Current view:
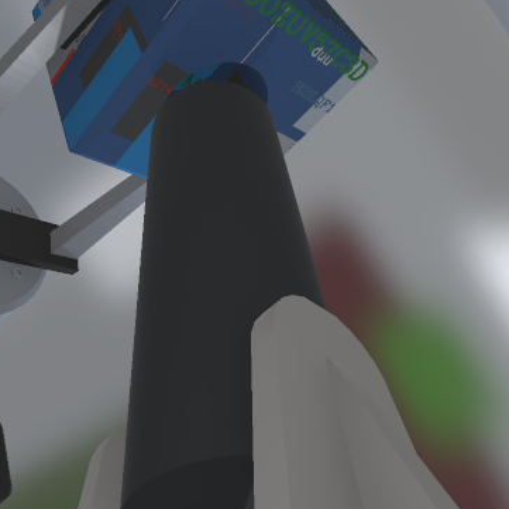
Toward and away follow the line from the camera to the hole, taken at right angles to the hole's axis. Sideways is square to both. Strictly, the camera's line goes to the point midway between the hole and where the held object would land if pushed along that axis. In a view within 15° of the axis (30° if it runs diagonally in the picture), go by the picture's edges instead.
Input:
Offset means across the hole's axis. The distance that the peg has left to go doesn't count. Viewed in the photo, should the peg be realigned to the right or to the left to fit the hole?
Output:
Right
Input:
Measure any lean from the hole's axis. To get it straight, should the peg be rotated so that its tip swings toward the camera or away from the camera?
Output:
Toward the camera
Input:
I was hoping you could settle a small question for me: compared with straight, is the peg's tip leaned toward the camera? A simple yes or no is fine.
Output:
No
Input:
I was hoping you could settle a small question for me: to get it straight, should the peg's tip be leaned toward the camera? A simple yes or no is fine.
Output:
Yes
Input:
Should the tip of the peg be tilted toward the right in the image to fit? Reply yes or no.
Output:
no
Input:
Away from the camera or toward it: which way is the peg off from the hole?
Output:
toward
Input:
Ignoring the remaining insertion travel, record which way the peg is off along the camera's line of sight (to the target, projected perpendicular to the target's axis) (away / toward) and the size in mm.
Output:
Toward, 6.7 mm
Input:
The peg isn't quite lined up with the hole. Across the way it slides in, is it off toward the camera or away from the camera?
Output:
toward
